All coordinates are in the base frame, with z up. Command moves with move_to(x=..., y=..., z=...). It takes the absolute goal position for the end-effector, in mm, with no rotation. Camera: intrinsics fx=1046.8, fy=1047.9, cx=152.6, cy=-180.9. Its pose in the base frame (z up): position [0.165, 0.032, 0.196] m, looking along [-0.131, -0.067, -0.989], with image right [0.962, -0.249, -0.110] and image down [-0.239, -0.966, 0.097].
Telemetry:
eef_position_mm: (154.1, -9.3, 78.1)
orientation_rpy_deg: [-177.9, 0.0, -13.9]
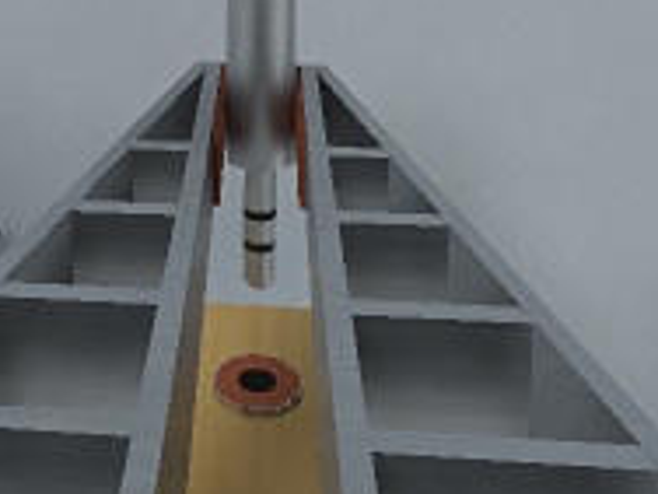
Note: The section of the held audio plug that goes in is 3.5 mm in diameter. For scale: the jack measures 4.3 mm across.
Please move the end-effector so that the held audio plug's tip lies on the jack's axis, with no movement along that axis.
move_to(x=154.0, y=-9.3, z=80.9)
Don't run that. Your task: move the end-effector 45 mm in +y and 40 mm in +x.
move_to(x=194.1, y=35.7, z=78.1)
